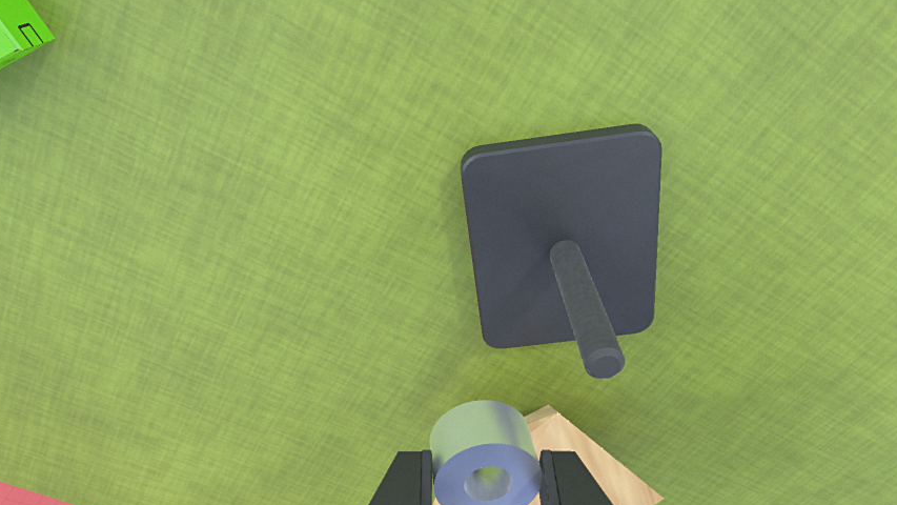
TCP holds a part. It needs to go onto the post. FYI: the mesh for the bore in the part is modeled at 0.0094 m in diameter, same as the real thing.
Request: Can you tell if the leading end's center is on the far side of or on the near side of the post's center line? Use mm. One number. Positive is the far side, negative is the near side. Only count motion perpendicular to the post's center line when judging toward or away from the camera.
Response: 10.6
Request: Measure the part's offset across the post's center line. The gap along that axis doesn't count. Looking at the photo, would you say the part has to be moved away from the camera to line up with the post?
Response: No
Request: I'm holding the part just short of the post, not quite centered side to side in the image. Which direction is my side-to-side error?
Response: Leftward.
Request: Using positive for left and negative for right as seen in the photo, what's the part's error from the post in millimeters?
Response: +28.3 mm
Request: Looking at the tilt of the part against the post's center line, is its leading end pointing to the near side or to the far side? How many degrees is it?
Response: 1 degree to the far side
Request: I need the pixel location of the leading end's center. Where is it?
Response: (479, 438)
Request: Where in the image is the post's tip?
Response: (606, 367)
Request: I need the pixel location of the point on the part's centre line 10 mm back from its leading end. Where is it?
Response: (486, 474)
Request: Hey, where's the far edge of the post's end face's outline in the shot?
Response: (607, 378)
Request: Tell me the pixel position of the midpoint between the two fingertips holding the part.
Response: (485, 461)
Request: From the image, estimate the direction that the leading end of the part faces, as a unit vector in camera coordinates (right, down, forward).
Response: [-0.08, -0.48, 0.87]
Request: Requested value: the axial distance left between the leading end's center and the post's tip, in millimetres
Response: 2.8
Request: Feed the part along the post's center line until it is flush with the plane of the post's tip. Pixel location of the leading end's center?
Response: (478, 428)
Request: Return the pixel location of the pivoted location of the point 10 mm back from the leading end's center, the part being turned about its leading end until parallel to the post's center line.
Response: (482, 476)
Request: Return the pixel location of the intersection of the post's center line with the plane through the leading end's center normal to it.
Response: (609, 376)
